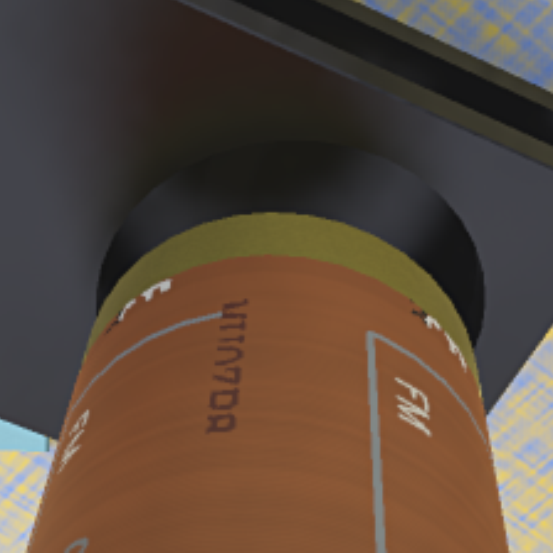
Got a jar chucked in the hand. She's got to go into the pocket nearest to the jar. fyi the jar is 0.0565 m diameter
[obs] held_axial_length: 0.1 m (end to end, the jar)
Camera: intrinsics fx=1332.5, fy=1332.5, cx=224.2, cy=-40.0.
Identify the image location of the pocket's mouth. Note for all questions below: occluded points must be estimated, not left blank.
(290, 309)
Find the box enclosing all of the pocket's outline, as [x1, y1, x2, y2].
[96, 140, 483, 460]
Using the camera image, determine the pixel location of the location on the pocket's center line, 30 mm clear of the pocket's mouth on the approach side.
(302, 451)
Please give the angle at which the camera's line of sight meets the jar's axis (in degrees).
35 degrees
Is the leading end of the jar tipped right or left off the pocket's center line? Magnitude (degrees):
right, 4 degrees
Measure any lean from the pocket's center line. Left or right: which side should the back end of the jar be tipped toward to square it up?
Right
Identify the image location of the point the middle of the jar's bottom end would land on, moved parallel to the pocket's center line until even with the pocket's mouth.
(276, 325)
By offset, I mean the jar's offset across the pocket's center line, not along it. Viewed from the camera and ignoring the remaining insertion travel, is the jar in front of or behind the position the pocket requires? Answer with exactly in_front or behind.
behind
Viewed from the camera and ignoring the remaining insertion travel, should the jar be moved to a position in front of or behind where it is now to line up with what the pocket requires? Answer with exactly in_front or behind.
in_front
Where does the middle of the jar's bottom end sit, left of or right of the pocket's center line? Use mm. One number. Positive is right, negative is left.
-2
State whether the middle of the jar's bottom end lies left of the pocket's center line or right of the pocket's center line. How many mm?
left, 2 mm
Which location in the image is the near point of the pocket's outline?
(278, 140)
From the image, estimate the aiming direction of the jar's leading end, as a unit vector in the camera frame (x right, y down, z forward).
[0.07, -0.31, 0.95]
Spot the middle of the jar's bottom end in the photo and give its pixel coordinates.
(279, 379)
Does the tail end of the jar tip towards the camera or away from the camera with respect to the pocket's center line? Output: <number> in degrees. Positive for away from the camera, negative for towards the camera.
-5
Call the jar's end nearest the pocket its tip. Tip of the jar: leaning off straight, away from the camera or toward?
Away
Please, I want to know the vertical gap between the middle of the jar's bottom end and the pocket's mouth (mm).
12 mm
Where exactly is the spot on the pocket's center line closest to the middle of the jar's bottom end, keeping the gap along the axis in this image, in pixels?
(294, 362)
